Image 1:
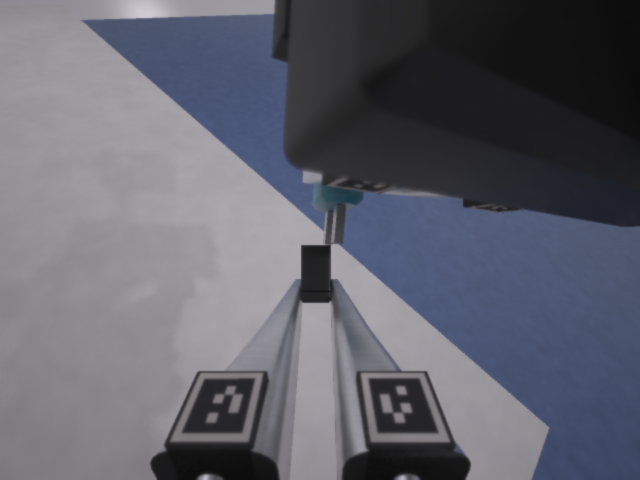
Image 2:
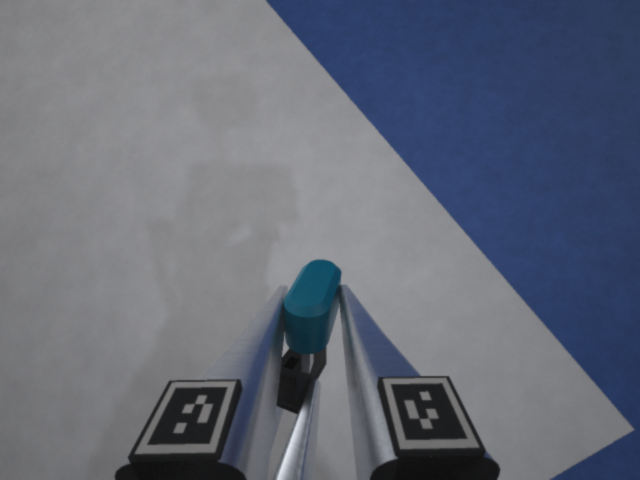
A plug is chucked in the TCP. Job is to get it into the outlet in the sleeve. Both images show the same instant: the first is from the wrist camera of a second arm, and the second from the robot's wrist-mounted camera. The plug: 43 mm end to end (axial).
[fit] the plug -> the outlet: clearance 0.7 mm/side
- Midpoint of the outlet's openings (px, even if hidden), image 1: [316, 249]
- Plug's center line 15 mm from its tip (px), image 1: [334, 213]
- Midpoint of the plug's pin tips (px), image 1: [331, 244]
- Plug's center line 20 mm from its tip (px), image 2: [314, 320]
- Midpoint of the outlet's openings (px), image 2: [302, 348]
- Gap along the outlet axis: 2.3 mm
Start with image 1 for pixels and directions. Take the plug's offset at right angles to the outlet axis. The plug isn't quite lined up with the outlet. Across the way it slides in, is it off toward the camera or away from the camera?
toward
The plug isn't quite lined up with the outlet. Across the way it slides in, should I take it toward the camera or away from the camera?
away
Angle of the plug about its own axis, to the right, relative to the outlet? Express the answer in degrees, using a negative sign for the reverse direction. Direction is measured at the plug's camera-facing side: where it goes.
9.8
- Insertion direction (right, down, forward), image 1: [0.00, 0.99, -0.13]
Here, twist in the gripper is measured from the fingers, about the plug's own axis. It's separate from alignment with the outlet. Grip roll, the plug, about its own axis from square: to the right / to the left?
Left
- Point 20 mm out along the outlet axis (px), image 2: [300, 316]
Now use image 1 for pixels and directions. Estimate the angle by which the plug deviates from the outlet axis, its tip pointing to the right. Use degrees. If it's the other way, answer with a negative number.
-5.4
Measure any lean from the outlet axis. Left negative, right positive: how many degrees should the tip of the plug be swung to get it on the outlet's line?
5.4°
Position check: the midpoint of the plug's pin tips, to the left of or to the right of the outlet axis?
Right
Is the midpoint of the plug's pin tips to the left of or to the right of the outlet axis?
Right
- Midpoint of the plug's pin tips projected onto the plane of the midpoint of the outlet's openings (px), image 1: [331, 249]
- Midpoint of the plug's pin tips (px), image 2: [313, 350]
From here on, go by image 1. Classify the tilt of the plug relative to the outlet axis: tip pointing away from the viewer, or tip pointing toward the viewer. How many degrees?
5.4° away
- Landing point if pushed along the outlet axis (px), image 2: [313, 353]
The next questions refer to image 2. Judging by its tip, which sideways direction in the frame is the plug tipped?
Left
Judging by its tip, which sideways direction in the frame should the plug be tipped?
Right
